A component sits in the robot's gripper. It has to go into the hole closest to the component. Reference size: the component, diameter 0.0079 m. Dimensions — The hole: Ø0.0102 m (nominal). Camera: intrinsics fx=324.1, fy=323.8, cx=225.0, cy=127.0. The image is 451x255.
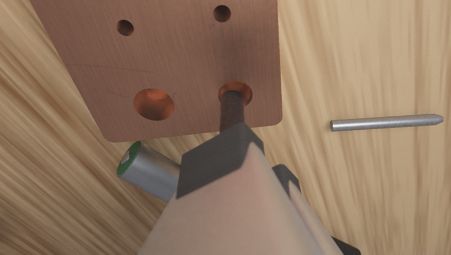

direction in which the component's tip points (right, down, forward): [0.01, -0.66, 0.75]
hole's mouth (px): (235, 95)
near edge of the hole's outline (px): (235, 83)

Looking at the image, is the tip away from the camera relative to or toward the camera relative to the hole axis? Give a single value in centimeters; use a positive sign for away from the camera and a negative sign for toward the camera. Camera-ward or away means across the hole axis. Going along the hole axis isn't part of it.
+0.07

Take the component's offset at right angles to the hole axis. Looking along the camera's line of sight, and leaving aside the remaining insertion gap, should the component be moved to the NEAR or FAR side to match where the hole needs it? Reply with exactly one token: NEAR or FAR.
NEAR
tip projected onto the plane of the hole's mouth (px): (231, 97)

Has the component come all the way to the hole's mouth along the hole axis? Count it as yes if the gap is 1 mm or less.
yes
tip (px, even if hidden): (231, 97)
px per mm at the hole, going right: 2.9
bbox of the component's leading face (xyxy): [223, 90, 240, 104]
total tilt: 0°
